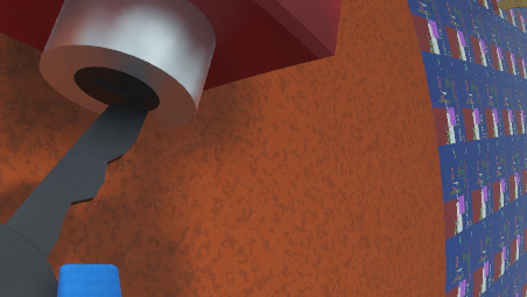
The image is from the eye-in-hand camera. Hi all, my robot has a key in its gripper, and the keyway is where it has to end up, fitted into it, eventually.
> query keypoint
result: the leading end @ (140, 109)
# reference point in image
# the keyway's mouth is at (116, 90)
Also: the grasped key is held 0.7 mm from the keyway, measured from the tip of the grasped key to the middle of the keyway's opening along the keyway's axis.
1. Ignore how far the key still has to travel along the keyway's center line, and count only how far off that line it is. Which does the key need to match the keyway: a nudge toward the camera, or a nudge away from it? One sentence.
It needs a nudge toward the camera.
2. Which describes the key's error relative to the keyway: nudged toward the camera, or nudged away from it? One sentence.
It's nudged away from the camera.
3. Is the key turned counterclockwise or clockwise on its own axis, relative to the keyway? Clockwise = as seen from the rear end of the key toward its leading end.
counterclockwise
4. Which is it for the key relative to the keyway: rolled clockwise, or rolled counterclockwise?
counterclockwise
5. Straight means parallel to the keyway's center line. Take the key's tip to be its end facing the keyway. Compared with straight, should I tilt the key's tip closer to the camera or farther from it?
Closer to the camera.
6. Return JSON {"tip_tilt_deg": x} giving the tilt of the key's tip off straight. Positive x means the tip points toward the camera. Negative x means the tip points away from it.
{"tip_tilt_deg": -9}
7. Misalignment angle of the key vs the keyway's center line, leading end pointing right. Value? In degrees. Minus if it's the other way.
19
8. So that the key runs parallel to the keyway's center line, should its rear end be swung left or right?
right
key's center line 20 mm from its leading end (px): (64, 196)
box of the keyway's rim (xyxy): [90, 76, 141, 103]
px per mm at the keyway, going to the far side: 2.6
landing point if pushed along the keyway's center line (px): (141, 105)
